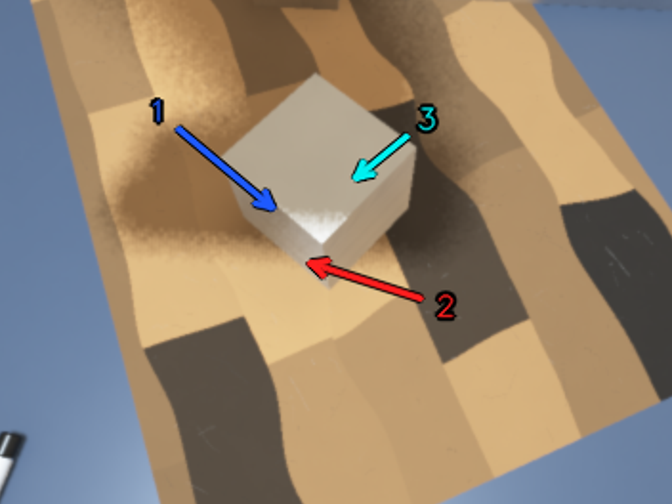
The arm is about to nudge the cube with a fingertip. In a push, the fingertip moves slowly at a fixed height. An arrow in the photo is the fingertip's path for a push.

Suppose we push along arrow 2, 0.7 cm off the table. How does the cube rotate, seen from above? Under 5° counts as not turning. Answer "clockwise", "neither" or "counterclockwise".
clockwise
